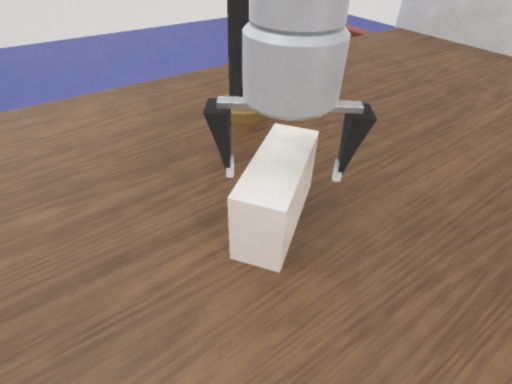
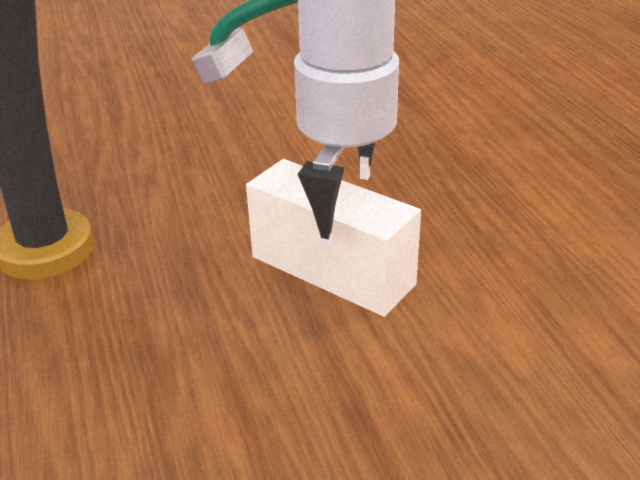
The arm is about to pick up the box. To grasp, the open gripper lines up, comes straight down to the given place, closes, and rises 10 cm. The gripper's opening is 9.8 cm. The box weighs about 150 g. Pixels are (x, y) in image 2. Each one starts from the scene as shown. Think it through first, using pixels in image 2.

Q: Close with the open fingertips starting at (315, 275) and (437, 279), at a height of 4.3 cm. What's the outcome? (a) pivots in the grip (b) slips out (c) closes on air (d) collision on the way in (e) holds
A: Way in: clear.
The fingers overlap it by 3.7 cm from their tips.
They meet a corner or a slope.
That's too steep for friction to hold.
Answer: b

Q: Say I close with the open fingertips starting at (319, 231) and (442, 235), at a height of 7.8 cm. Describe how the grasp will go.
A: Way in: clear.
The fingers overlap it by 0.2 cm from their tips.
They meet a corner or a slope.
That's too steep for friction to hold.
Answer: It slips out as the fingers close.

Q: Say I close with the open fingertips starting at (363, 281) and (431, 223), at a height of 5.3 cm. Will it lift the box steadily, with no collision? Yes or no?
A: Way in: clear.
The fingers overlap it by 2.7 cm from their tips.
Width at the pads: 5.1 cm
Once gripped, the pads press on it head-on.
Weight: about 150 g
Center of mass: (331, 234), 7.2 cm horizontally from the middle of where it's gripped
The pads can hold that.
Answer: Yes
